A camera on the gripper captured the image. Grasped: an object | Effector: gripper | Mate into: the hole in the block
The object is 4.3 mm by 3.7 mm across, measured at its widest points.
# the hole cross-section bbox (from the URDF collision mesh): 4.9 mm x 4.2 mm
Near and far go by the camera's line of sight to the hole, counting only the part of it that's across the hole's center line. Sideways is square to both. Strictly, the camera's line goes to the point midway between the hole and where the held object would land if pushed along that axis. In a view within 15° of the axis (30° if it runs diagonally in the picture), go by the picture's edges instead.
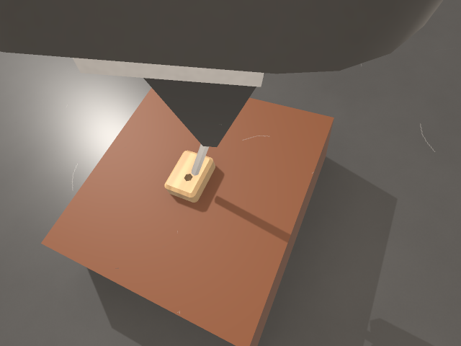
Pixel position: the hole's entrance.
[188, 177]
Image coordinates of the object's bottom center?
[194, 172]
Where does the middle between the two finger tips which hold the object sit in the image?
[211, 131]
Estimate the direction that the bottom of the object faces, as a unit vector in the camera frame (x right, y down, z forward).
[-0.29, 0.53, 0.80]
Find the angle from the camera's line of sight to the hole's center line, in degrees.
33 degrees
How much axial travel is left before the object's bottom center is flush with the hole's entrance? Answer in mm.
3.6 mm
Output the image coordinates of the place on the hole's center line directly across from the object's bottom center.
[186, 174]
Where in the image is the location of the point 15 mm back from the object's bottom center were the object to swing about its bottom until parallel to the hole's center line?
[187, 157]
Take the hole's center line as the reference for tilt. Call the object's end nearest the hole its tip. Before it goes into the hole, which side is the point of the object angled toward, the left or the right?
It's angled toward the left.
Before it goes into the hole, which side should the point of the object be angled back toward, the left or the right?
It should be angled back toward the right.
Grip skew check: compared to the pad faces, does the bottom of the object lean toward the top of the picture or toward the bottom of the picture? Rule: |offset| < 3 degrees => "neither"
Down
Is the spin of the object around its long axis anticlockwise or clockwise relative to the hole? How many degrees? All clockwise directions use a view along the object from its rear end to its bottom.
Hard to tell from this view: probably between 7 degrees clockwise and 28 degrees anticlockwise. I'd look again from closer, or from another side.
